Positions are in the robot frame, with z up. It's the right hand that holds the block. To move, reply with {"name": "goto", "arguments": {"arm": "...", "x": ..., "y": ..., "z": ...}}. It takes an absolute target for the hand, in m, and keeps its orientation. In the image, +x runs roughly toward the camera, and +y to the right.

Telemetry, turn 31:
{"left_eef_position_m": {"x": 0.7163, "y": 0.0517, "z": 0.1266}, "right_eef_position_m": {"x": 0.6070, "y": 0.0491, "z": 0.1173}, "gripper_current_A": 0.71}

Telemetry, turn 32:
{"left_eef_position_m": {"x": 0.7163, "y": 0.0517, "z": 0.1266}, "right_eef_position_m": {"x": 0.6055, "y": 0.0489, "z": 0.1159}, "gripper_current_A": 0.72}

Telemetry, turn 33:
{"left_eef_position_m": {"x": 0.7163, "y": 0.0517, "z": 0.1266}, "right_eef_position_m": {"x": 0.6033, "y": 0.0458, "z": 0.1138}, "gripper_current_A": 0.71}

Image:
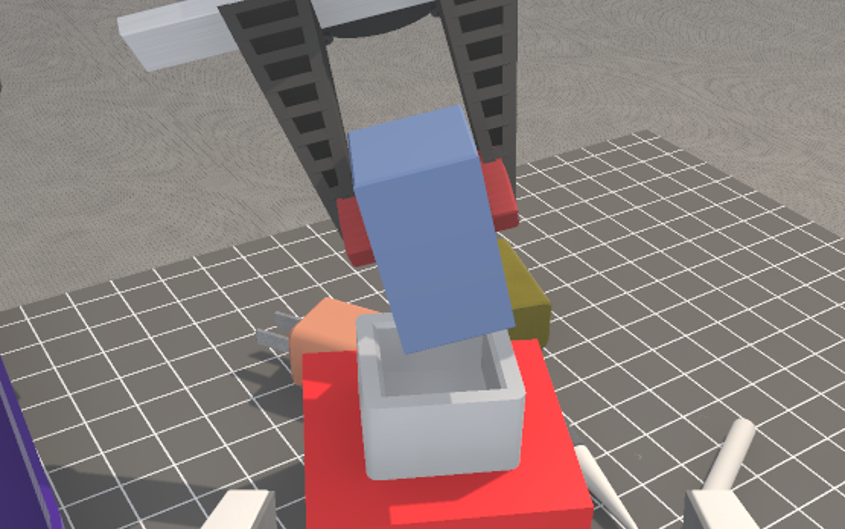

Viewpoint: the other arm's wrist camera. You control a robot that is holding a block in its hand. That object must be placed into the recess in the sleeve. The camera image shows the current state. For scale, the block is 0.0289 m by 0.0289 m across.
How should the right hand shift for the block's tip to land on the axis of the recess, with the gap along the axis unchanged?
{"name": "goto", "arguments": {"arm": "right", "x": 0.5974, "y": 0.0420, "z": 0.1138}}
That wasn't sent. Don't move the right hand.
{"name": "goto", "arguments": {"arm": "right", "x": 0.6033, "y": 0.0458, "z": 0.1138}}
